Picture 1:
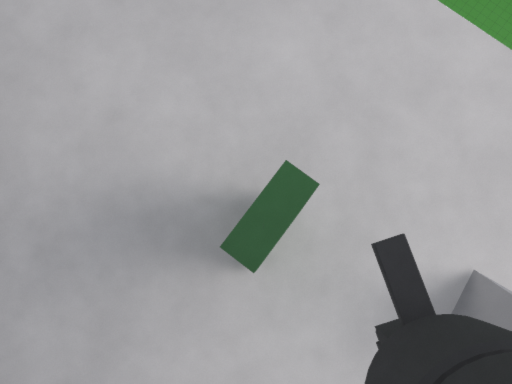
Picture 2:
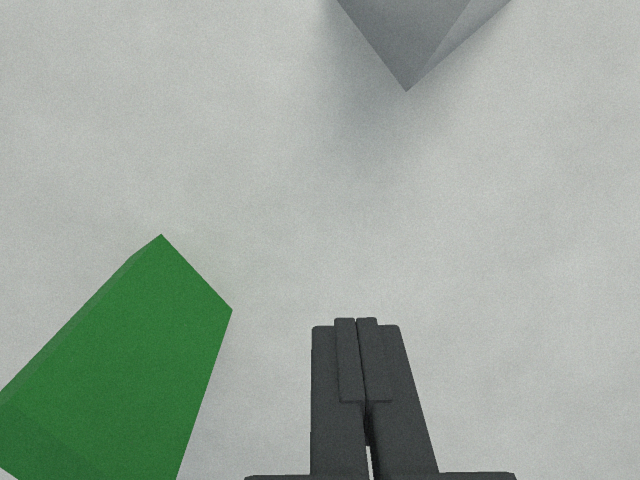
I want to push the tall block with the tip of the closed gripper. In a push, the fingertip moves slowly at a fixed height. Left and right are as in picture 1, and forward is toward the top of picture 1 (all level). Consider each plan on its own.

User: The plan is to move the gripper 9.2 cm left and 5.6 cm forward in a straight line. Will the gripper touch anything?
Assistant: Yes

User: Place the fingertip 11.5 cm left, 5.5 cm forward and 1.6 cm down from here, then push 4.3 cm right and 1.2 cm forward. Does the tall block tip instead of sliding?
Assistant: Yes
